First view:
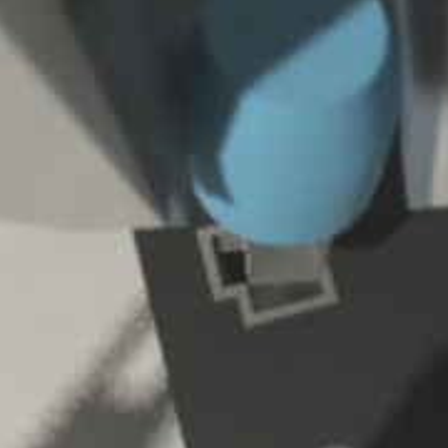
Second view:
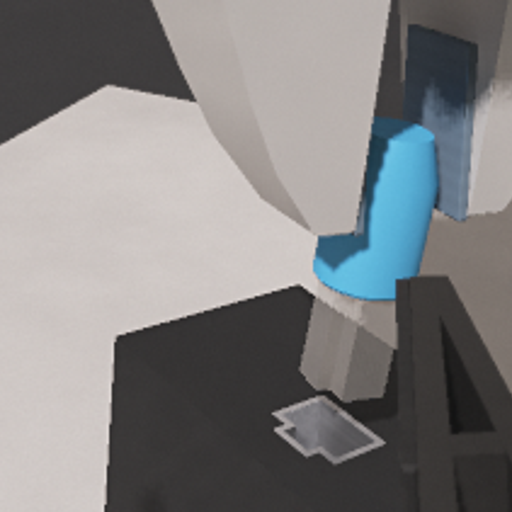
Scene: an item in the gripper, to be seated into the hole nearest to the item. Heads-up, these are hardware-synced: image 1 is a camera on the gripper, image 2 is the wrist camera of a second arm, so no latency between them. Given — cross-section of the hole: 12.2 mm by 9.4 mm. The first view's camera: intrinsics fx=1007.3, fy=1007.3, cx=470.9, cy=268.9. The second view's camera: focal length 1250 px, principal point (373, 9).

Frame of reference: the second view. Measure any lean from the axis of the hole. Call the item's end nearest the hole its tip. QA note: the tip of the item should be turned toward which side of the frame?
Right
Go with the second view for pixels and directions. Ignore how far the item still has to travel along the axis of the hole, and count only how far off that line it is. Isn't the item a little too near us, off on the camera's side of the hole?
No
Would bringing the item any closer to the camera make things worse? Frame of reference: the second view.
No
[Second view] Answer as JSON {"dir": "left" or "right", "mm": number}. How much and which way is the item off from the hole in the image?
{"dir": "right", "mm": 1.1}
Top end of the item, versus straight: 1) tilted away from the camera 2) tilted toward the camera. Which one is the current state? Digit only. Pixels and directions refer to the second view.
1
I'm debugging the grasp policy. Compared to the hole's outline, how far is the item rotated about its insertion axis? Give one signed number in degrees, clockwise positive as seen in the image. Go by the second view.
11°
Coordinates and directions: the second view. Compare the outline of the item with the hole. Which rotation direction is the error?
Clockwise
